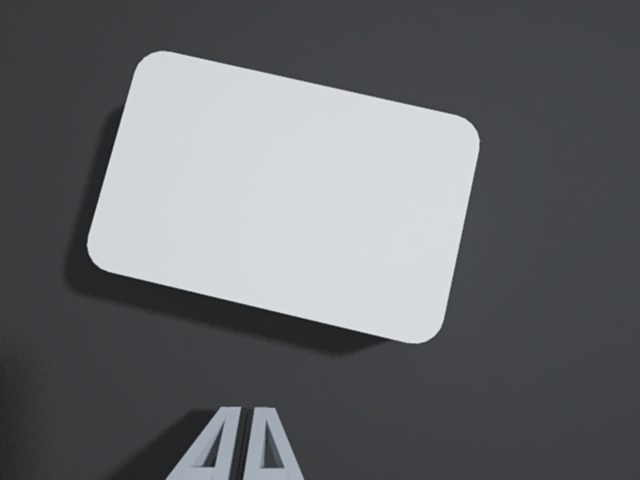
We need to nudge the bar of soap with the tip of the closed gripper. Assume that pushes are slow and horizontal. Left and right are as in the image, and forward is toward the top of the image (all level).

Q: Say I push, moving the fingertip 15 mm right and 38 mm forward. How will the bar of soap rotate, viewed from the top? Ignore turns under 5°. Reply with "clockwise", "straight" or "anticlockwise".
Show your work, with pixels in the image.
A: The push goes from (248, 415) to (310, 255).
In the image, it goes mostly up.
The center of mass is at (288, 202).
The push's line passes right of the center of mass.
Pushing up, right of the center of mass, turns it counterclockwise.
Answer: anticlockwise
